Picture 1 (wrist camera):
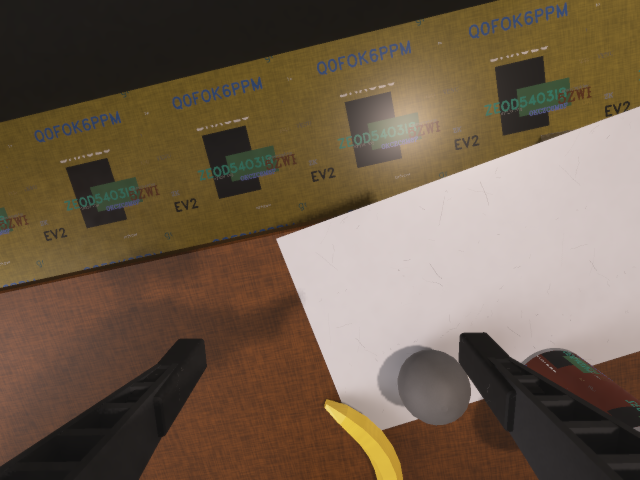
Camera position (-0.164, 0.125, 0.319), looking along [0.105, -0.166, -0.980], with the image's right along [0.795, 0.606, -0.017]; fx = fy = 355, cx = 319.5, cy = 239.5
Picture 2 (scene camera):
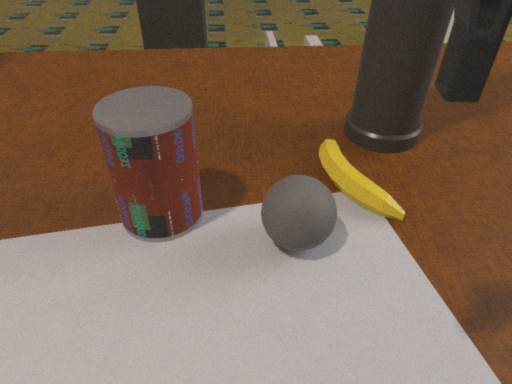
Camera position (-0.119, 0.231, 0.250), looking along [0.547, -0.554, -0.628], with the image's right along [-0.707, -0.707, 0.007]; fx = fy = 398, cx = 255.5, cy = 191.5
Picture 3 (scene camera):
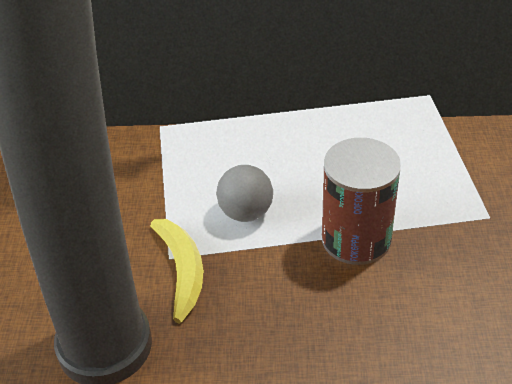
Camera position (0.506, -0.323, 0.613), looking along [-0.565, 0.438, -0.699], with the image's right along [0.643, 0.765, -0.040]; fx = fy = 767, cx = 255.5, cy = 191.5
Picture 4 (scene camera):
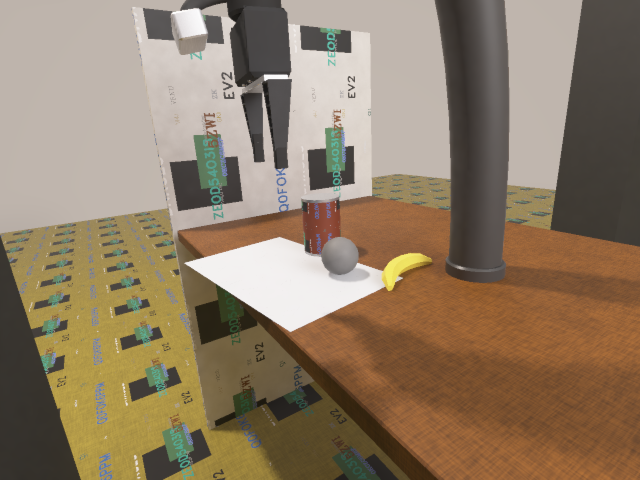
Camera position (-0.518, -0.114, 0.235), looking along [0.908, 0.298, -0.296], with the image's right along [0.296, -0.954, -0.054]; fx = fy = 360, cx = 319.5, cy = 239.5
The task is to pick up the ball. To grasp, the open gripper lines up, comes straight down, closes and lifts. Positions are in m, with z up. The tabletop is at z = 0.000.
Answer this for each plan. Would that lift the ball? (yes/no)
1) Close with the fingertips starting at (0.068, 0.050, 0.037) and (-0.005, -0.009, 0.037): yes
